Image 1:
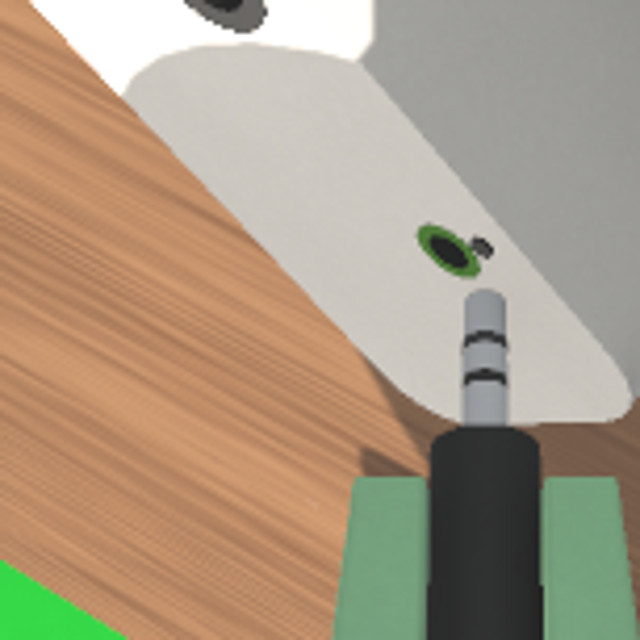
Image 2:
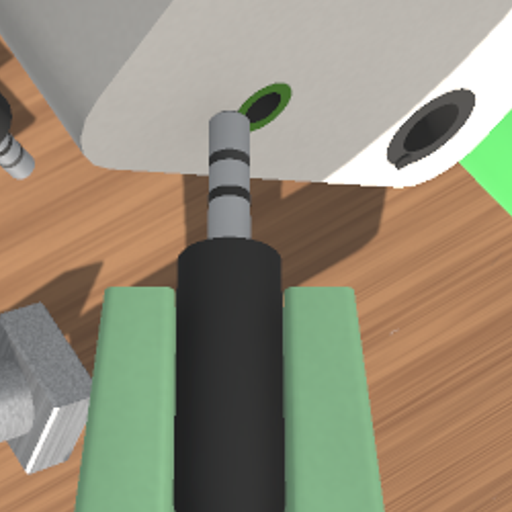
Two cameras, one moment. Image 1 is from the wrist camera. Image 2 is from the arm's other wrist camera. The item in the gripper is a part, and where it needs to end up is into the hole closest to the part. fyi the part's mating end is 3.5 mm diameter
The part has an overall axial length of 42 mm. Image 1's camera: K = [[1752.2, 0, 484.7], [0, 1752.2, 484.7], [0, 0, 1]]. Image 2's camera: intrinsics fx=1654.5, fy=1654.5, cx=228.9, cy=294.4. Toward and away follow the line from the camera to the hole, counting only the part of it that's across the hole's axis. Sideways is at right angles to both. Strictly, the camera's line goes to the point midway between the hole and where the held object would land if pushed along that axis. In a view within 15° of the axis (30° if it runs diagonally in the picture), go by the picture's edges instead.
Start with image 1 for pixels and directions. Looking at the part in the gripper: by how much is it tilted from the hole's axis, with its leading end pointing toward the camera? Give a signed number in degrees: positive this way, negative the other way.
-13
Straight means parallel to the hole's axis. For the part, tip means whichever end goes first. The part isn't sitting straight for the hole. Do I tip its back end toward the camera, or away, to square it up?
Away
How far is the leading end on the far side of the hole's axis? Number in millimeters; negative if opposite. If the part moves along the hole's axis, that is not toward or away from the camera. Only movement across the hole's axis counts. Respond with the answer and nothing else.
+1.0
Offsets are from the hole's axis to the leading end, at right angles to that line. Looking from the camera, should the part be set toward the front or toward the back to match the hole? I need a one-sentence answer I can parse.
It should be set toward the front.
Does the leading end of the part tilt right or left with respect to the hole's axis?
left
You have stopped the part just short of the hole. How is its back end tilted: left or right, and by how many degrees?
Right, 30°
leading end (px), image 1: (485,297)
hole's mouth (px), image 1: (448,251)
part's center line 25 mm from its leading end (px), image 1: (485,580)
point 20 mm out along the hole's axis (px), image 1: (306,438)
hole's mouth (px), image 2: (262,107)
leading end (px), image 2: (229,118)
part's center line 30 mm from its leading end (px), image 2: (229,444)
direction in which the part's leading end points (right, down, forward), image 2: [0.00, -0.89, 0.45]
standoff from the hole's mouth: 0.8 mm
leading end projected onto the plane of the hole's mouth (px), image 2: (224,111)
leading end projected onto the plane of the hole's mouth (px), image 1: (490,290)
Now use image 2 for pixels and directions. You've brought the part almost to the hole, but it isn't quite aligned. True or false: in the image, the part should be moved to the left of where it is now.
False
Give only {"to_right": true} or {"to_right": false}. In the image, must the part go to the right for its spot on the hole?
{"to_right": true}
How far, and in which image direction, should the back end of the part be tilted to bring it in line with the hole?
30° to the right
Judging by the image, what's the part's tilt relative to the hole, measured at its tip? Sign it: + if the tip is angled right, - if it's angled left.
30°
